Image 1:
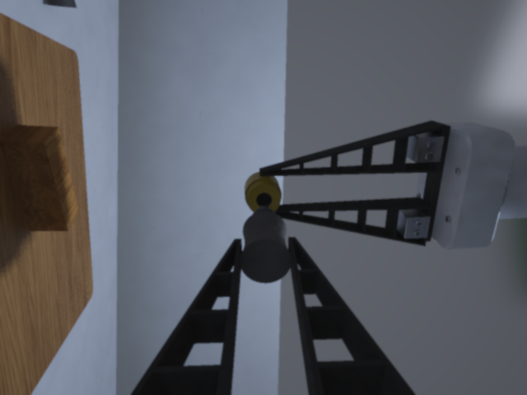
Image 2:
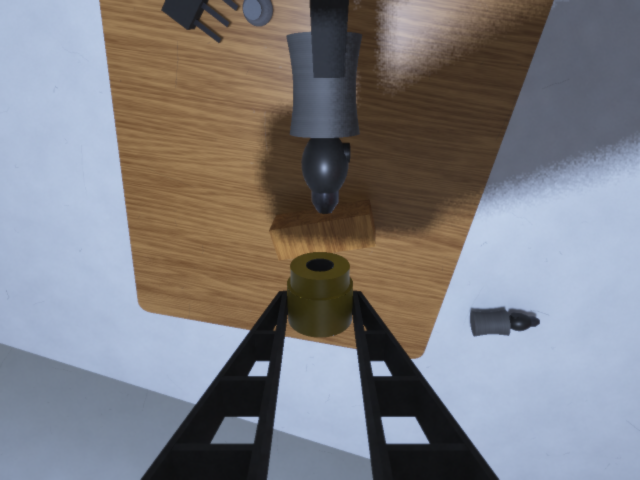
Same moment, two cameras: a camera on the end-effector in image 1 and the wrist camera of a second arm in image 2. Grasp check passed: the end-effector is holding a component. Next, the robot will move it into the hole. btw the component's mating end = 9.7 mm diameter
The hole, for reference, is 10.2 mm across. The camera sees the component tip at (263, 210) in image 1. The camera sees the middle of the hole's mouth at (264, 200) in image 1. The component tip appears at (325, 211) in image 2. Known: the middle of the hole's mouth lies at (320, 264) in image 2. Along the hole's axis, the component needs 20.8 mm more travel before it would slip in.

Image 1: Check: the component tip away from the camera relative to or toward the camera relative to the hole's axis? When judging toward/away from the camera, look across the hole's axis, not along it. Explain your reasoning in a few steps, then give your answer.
Image 1: tip at (263, 210), hole at (264, 200)
Image 2: tip at (325, 211), hole at (320, 264)
Let g be the gap along the axis, d the offset away from image 1's camera, and s the offset to the right in image 1
s ≈ -1.2 mm
In image 1 it looks 6.0 mm out along the axis: 0.38 g + 0.93 d + 0.01 s = 6.0
In image 2 it looks 19.1 mm out along the axis: 0.88 g - 0.06 d - 0.46 s = 19.1
Solving: g = 20.9 mm, d = -2.1 mm
=> toward
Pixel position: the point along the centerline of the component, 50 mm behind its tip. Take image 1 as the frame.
(265, 253)
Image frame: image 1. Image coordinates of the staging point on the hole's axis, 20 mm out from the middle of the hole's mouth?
(266, 212)
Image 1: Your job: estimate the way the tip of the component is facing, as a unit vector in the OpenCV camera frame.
[-0.01, -0.38, 0.93]
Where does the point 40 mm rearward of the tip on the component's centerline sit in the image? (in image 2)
(324, 94)
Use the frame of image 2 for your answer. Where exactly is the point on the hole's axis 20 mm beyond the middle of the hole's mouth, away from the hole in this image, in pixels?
(320, 215)
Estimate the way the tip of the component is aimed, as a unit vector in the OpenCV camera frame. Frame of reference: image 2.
[0.01, 0.93, 0.36]
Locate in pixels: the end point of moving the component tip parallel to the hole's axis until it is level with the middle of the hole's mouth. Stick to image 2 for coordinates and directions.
(324, 263)
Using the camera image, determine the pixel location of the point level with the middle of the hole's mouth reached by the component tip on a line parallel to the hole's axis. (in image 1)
(261, 197)
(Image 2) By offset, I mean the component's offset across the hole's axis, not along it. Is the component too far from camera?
Yes
